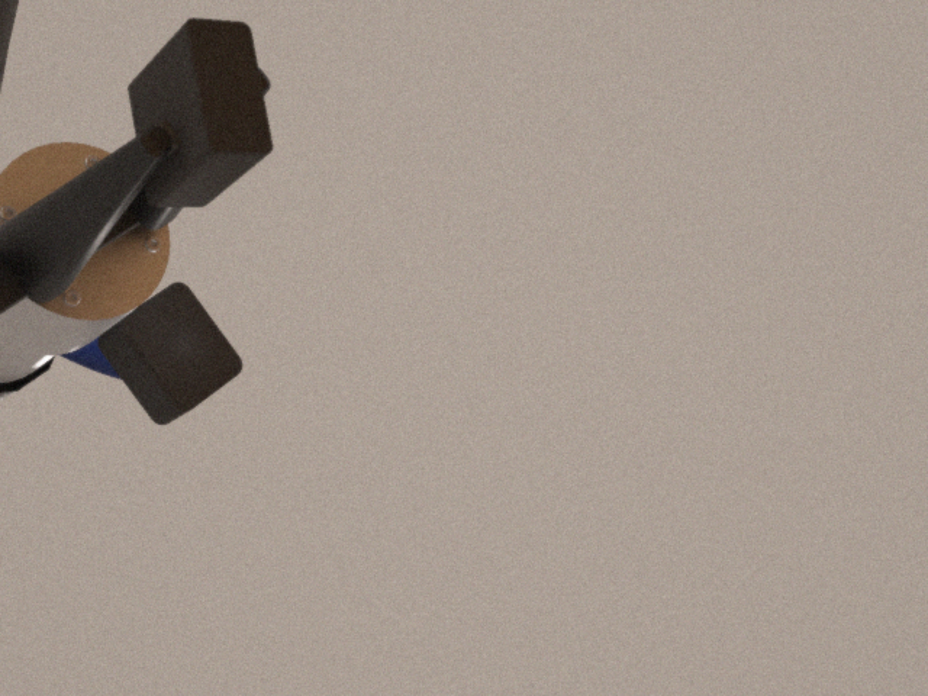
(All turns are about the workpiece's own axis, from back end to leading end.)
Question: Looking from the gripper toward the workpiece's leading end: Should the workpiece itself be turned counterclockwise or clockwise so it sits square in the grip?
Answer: Clockwise
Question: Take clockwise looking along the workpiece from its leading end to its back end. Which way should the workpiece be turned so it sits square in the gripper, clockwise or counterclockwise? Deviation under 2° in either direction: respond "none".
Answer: Counterclockwise
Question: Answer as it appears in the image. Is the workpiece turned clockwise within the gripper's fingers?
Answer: Yes
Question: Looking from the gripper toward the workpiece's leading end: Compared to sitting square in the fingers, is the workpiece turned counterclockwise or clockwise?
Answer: Counterclockwise
